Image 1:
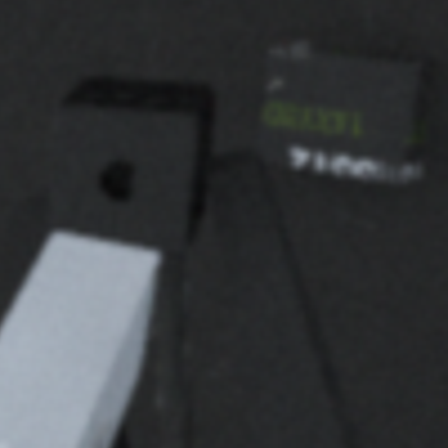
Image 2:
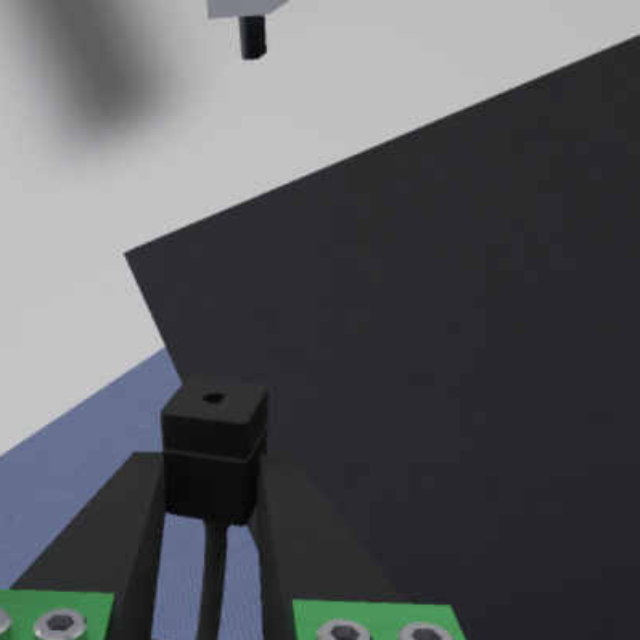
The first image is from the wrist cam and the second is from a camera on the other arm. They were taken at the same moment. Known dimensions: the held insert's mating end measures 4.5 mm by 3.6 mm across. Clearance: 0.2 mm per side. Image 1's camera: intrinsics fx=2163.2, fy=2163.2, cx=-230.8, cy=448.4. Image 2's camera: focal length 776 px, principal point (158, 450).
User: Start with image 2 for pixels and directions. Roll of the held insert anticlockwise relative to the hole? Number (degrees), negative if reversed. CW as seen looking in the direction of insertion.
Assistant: -6
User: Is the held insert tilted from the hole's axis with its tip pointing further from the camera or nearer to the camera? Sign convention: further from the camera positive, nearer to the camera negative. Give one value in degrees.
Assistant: +9
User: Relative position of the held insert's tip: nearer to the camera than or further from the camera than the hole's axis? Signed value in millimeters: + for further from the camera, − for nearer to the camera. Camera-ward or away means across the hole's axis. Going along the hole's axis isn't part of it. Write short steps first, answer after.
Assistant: Image 2: tip at (255, 56), hole at (215, 397)
Image 1: tip at (110, 273), hole at (120, 181)
Let g be the gap along the axis, d the offset away from image 2's camera, and s the offset to the right in image 2
s ≈ 7.1 mm
In image 2 it looks 54.5 mm out along the axis: 0.9 g + 0.43 d - 0.01 s = 54.5
In image 1 it looks 7.7 mm out along the axis: 0.23 g - 0.7 d - 0.68 s = 7.7
Solving: g = 59.8 mm, d = 1.8 mm
So: +1.8
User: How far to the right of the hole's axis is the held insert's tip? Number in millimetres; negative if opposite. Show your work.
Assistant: Tip at (255, 56), hole at (215, 397)
Gap along the axis ≈ 59.6 mm
Pushed straight in, it lands at (251, 393)
Its miss has a component of 36.2 px to the right
Scale that way ≈ 5.09 px/mm
Offset = 36.2 / 5.09 = 7.1 mm
So: +7.1
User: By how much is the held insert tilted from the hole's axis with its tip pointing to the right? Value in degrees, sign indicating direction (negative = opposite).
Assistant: +5
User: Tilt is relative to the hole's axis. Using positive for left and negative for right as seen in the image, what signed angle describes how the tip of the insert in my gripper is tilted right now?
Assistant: -5°
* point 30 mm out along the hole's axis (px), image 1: (85, 235)
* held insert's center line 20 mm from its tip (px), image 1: (68, 363)
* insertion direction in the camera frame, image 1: [0.28, -0.31, 0.91]
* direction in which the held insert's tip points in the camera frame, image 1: [0.31, -0.46, 0.83]
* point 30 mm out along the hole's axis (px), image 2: (213, 245)
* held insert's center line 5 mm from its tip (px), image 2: (253, 21)
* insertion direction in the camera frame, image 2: [0.05, 0.87, 0.49]
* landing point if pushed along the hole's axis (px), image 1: (176, 157)
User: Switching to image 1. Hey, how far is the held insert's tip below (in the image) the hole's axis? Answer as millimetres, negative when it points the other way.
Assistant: -3.3
